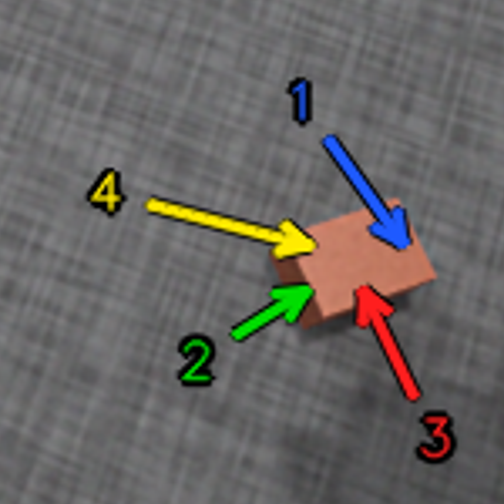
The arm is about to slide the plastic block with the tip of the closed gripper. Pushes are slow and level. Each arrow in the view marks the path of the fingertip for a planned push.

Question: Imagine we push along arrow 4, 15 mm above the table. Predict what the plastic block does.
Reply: It slides along with almost no turn.
